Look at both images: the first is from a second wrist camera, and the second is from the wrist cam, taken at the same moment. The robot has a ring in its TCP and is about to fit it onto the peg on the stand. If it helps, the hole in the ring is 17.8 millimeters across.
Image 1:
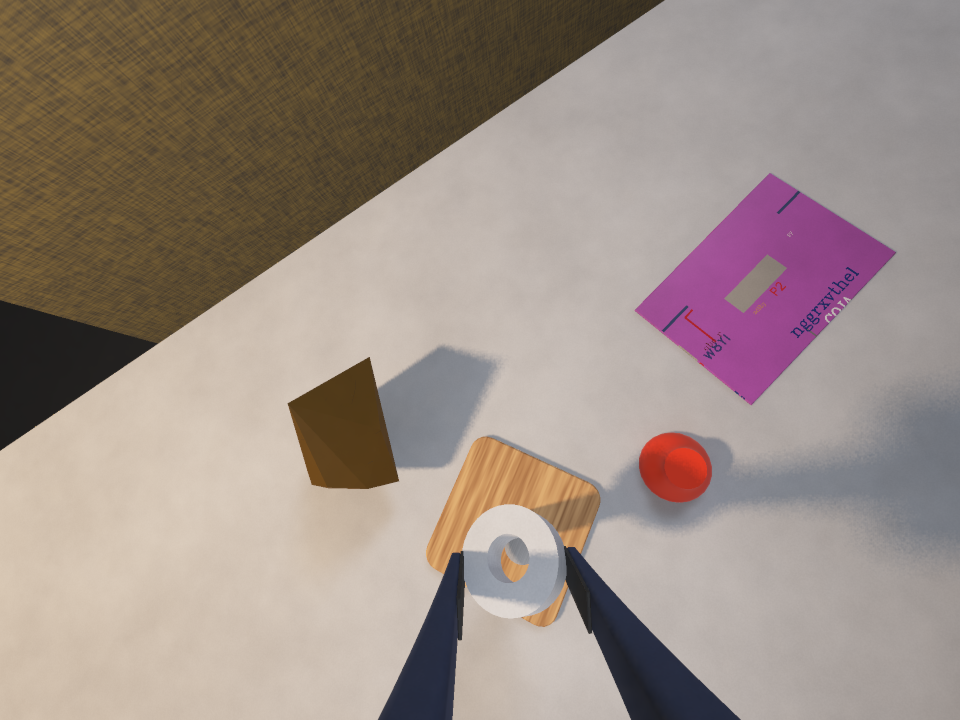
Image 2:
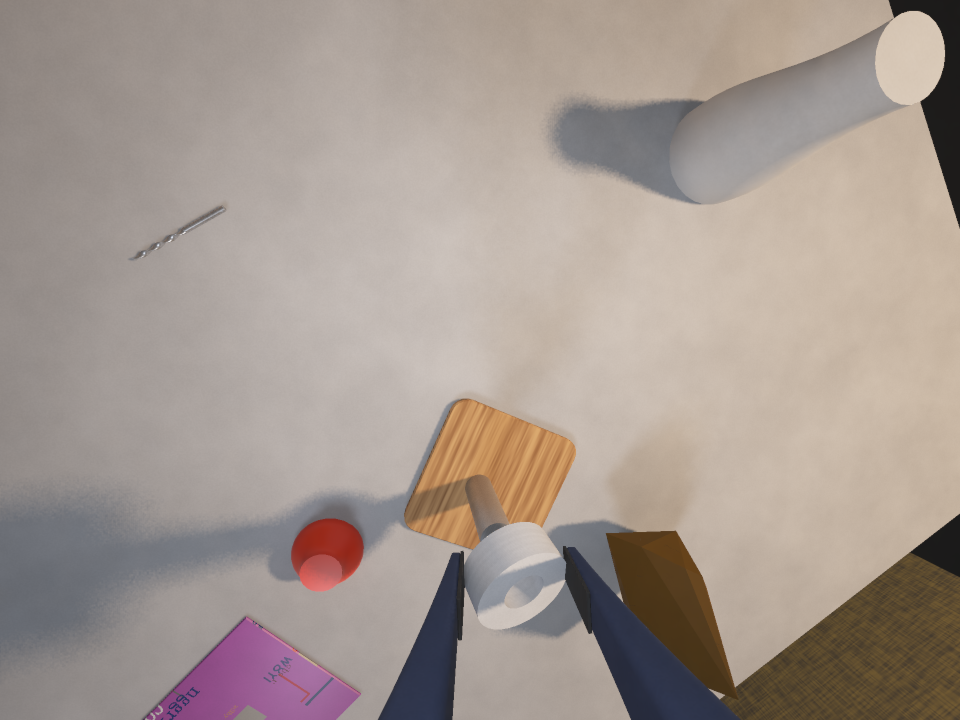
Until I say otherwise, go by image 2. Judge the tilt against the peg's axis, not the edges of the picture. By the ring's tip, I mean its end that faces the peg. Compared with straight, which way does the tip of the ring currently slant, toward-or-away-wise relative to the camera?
Toward the camera
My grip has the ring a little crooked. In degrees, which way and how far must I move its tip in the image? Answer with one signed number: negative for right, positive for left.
-8°
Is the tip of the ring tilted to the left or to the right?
The tip is tilted to the left.
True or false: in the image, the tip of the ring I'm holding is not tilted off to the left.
False
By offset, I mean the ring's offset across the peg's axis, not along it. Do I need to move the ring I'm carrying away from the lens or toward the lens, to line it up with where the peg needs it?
I need to move it away from the lens.
